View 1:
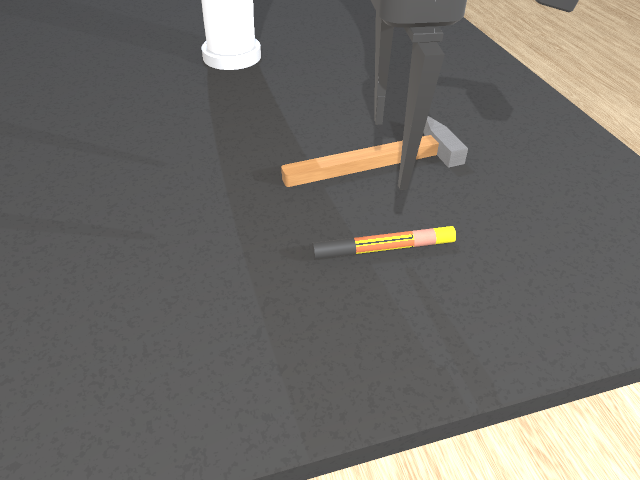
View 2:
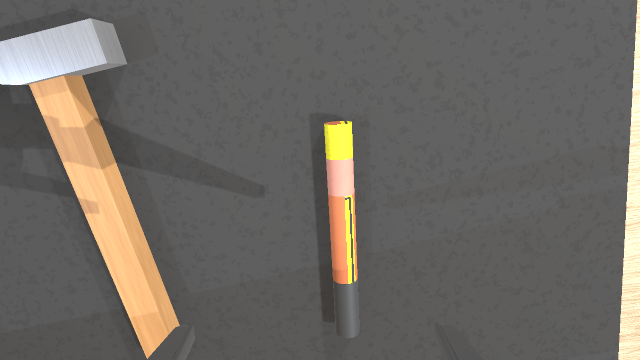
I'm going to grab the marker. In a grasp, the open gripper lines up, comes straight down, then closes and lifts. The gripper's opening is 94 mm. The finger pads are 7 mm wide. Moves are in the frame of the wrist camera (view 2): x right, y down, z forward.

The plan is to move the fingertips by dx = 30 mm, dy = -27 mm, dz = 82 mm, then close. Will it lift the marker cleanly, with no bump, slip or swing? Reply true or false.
false

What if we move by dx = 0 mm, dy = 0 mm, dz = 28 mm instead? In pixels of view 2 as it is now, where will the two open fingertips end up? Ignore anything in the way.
[214, 307] and [415, 305]
